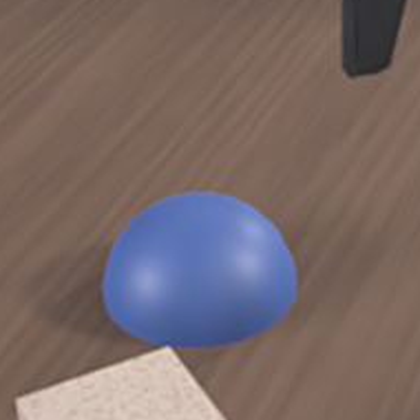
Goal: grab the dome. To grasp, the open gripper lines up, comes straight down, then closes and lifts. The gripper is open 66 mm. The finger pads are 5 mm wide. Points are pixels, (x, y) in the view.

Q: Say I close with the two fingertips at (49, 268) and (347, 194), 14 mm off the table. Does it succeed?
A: No
